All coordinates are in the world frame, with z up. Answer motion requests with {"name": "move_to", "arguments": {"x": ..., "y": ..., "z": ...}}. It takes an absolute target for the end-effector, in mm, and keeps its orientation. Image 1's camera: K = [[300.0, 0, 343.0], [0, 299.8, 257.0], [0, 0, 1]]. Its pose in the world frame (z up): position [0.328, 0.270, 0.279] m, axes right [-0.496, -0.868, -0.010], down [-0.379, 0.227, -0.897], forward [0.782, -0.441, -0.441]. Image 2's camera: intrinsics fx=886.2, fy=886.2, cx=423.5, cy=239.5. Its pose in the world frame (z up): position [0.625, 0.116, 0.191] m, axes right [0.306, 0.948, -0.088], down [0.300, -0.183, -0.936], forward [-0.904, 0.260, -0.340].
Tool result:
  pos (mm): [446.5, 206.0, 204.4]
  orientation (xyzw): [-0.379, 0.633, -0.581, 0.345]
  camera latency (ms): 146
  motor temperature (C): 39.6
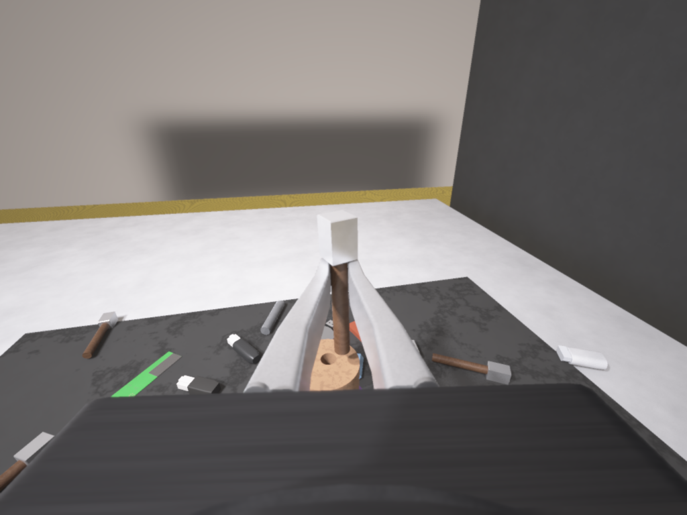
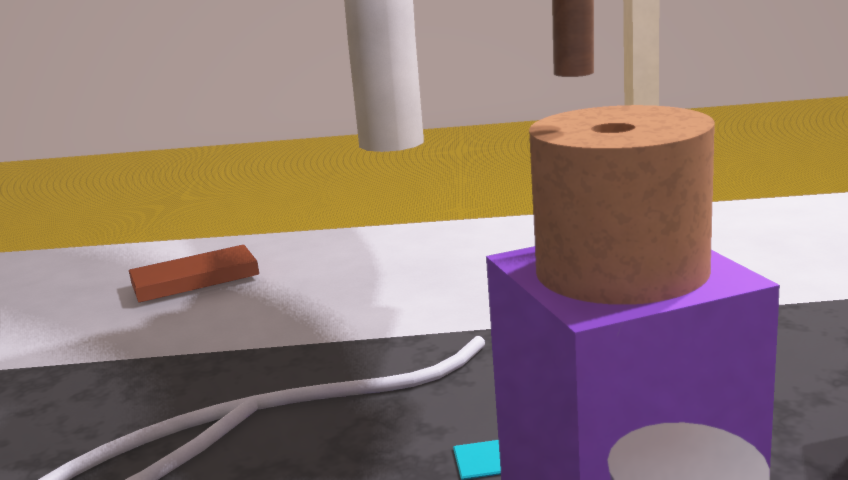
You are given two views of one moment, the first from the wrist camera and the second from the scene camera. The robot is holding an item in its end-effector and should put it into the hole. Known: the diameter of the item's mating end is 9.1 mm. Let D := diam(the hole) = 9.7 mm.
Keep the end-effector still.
{"name": "move_to", "arguments": {"x": 446.5, "y": 206.0, "z": 204.4}}
